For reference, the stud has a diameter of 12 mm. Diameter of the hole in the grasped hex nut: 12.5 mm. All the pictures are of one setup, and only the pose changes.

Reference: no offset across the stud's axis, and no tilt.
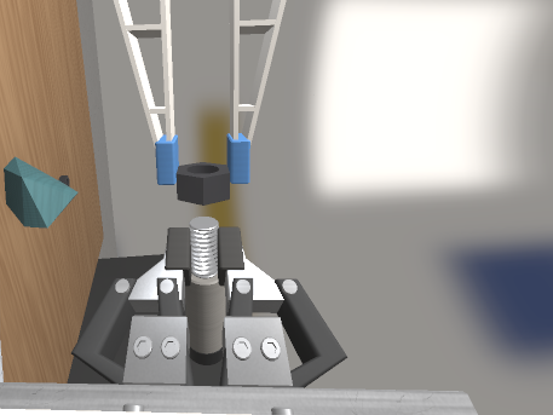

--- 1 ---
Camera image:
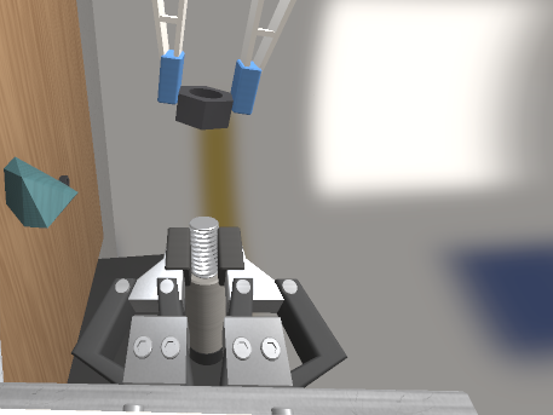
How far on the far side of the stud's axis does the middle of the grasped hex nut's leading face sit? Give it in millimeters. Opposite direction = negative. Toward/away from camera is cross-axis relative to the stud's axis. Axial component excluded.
4.0
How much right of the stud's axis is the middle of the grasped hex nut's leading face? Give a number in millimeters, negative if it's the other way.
0.0
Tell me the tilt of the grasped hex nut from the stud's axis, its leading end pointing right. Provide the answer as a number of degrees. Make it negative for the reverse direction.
-9.4
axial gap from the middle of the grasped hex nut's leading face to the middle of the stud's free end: 40.1 mm

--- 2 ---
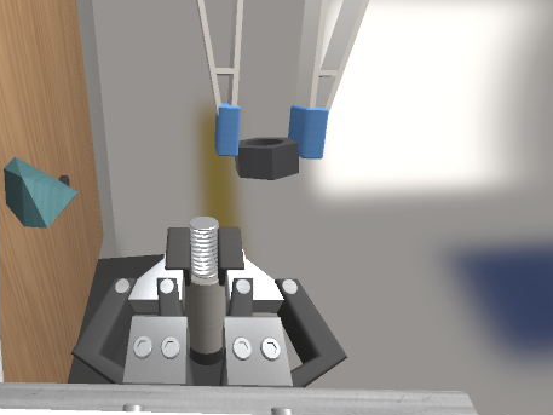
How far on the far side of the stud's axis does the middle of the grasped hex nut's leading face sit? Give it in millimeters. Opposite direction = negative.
-5.9
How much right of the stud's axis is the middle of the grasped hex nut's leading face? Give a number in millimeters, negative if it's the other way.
22.3
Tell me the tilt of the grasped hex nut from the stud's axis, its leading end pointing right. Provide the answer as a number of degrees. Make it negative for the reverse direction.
3.7
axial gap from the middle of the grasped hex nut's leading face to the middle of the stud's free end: 22.9 mm

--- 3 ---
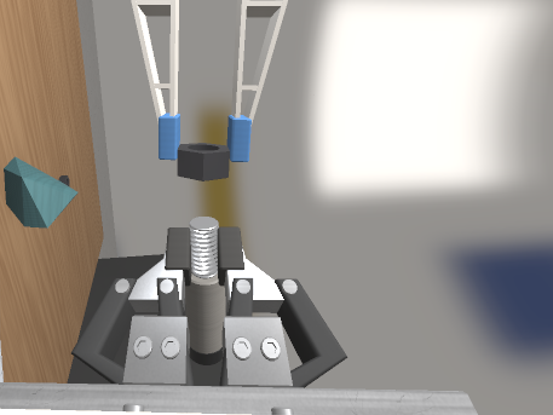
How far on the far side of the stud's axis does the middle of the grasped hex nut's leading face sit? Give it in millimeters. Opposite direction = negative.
3.5
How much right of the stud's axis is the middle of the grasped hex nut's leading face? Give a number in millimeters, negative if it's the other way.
-0.1
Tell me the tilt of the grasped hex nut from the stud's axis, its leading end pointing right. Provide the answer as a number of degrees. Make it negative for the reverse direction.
-2.8
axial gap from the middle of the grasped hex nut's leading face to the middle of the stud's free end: 19.1 mm

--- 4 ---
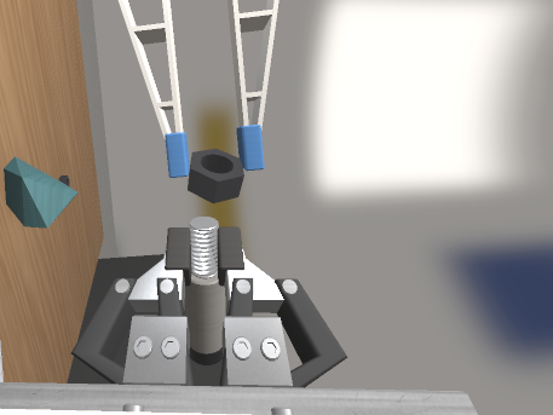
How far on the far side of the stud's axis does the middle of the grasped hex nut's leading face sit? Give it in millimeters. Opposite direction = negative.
1.9
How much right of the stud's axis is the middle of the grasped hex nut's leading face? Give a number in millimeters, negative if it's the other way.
3.7
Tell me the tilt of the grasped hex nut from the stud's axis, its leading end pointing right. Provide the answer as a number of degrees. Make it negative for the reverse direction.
-9.6
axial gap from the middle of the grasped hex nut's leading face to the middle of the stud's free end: 14.7 mm

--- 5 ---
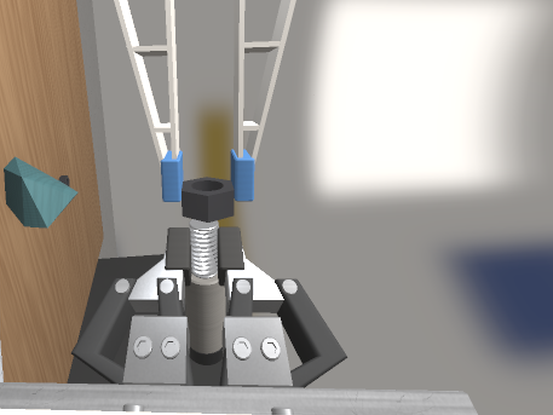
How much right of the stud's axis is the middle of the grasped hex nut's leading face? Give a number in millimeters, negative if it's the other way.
1.6
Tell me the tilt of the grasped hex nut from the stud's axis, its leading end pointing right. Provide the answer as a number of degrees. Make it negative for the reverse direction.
0.0
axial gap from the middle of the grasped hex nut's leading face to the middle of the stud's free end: 5.0 mm

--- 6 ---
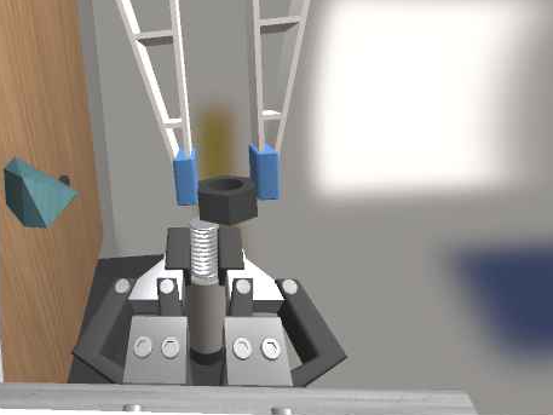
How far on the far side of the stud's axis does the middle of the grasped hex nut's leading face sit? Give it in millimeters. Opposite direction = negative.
-9.6
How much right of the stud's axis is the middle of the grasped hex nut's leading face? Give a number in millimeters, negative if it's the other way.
8.8
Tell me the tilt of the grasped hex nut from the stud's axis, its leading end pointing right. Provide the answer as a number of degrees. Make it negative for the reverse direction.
3.7
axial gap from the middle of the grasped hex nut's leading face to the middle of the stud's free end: 8.7 mm

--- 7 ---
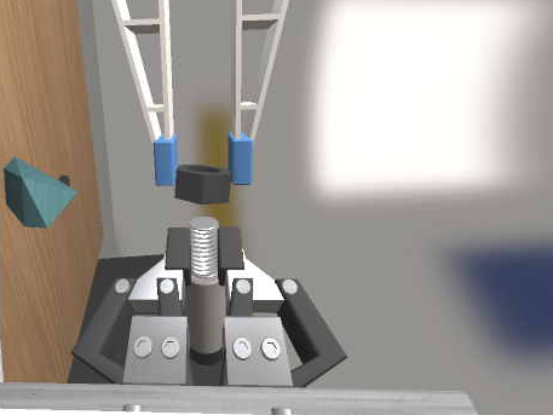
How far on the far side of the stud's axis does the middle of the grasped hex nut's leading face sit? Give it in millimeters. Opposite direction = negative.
-4.1
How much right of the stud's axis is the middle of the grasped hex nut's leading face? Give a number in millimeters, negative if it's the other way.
-0.7
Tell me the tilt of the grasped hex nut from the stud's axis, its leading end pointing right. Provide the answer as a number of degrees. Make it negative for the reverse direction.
-5.7
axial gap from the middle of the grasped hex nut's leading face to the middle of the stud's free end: 12.4 mm
